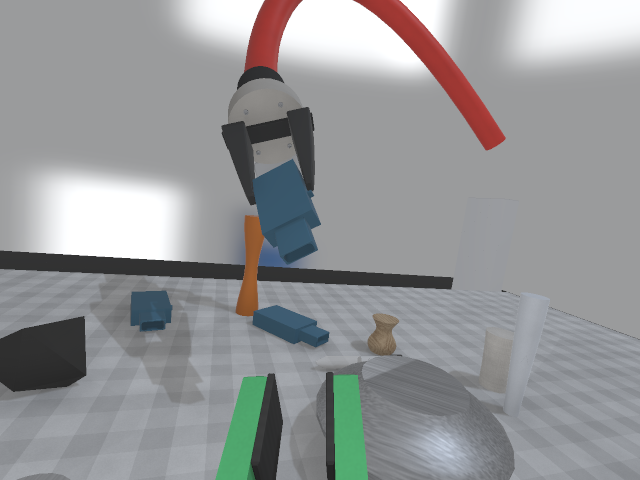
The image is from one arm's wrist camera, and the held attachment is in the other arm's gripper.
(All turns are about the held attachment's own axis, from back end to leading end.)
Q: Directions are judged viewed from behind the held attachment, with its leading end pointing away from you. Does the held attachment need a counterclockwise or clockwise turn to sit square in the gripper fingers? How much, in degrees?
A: 14.9 deg counterclockwise
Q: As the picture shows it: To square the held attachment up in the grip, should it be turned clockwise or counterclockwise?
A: clockwise
